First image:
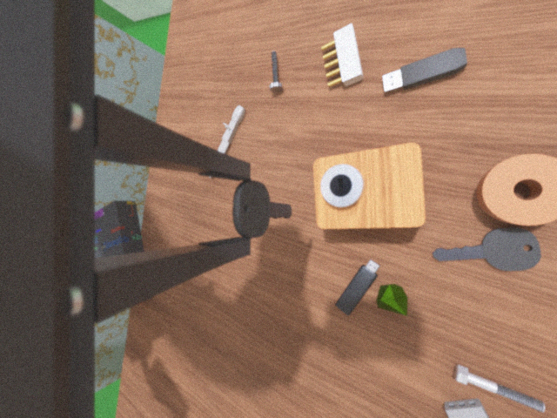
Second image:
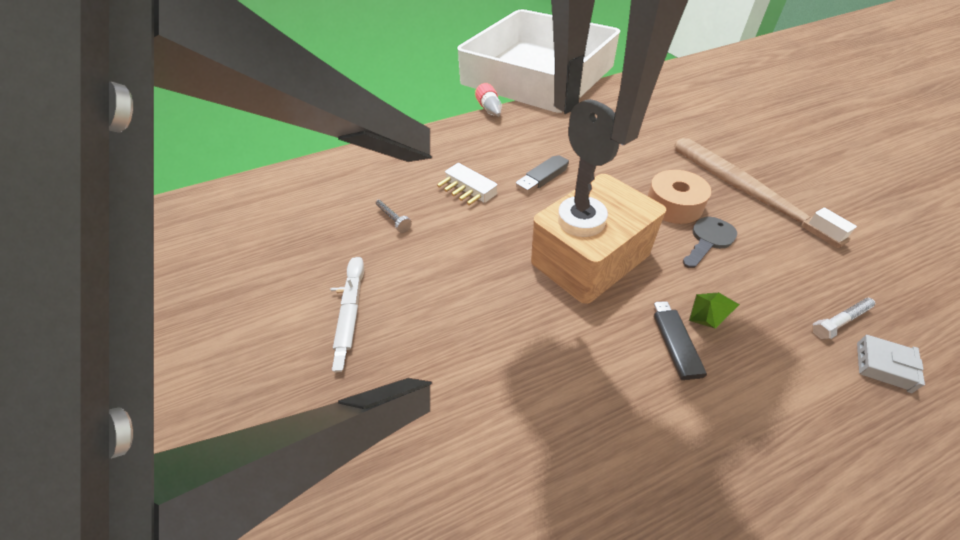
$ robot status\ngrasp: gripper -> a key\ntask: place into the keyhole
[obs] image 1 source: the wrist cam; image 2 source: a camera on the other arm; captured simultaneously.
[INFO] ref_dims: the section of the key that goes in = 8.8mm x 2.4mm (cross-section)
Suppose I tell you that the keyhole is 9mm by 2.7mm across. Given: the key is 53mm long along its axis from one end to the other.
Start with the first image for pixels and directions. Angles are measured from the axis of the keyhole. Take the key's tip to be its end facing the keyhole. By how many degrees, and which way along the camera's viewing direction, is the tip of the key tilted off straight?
2° away from the camera
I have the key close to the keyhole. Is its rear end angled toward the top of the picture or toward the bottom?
Top
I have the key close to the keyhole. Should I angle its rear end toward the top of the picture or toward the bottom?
Bottom
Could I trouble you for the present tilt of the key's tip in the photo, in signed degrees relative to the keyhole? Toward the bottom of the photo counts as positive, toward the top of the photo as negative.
+2°
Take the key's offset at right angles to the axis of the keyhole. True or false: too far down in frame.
True
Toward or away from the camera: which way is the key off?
Away from the camera
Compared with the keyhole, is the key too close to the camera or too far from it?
Too far
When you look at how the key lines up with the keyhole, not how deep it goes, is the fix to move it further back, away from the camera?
No
